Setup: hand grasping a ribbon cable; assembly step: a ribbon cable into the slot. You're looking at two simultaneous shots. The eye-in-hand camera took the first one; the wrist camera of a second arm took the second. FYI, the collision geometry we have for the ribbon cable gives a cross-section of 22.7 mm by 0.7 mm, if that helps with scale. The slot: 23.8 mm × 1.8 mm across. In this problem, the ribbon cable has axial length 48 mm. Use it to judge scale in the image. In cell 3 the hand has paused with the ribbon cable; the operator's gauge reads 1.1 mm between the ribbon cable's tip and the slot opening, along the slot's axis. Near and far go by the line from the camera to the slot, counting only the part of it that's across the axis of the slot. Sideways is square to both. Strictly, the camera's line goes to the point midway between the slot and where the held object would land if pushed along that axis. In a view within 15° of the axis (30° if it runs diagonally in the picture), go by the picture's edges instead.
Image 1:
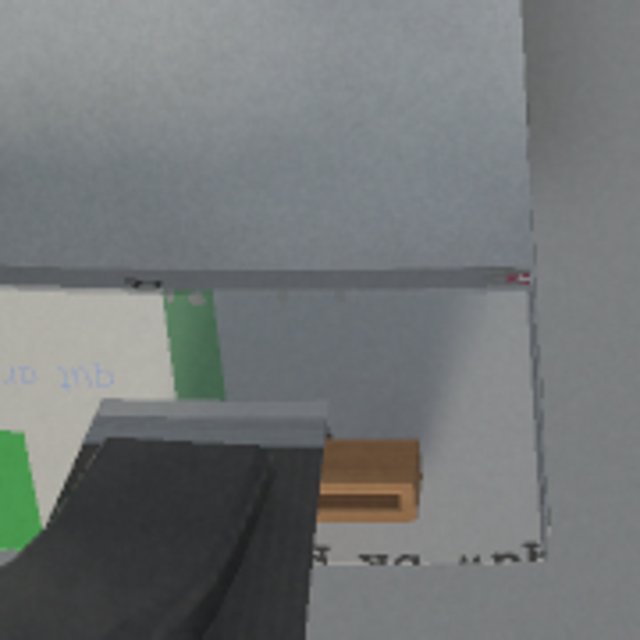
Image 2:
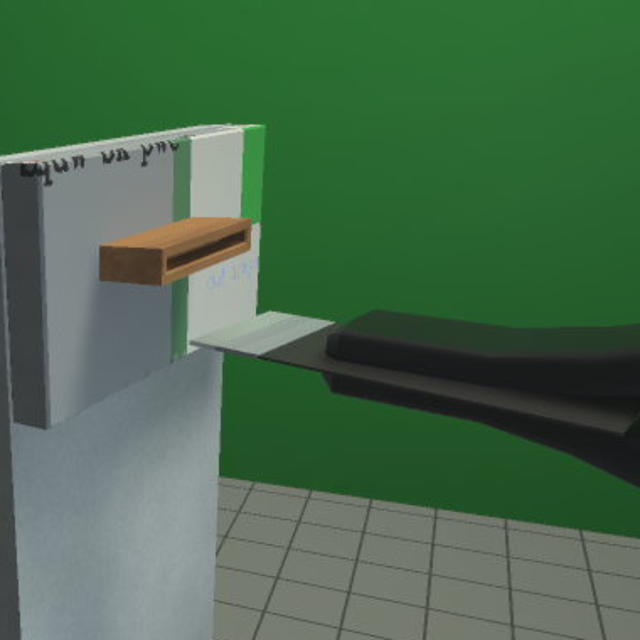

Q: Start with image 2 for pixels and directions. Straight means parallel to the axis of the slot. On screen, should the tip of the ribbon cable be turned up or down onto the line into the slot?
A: down
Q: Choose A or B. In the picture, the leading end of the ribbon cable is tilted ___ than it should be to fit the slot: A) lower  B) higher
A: B
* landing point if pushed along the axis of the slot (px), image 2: [224, 326]
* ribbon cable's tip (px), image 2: [232, 326]
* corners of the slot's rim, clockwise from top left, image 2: [168, 258], [247, 229], [246, 241], [167, 272]
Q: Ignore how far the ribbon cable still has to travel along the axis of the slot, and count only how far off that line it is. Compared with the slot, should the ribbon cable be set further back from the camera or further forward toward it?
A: Further forward
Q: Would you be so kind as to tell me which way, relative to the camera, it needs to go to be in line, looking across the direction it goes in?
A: Toward the camera
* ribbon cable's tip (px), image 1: [214, 403]
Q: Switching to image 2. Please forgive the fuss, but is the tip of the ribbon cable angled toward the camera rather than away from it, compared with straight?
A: No
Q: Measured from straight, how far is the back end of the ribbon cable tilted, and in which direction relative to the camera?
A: 4°, toward the camera
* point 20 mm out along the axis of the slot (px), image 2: [365, 257]
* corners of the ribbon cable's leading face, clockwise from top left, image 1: [105, 398], [325, 400], [325, 406], [105, 404]
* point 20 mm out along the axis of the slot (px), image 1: [251, 611]
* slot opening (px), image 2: [210, 249]
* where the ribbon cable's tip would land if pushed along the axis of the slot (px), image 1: [216, 398]
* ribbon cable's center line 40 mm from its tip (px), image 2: [559, 389]
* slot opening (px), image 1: [283, 502]
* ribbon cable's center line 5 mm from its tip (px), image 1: [208, 424]
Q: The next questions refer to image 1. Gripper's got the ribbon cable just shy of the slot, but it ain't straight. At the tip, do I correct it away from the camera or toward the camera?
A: Toward
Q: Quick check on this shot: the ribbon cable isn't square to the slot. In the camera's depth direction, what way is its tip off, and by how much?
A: Away from the camera, 5°
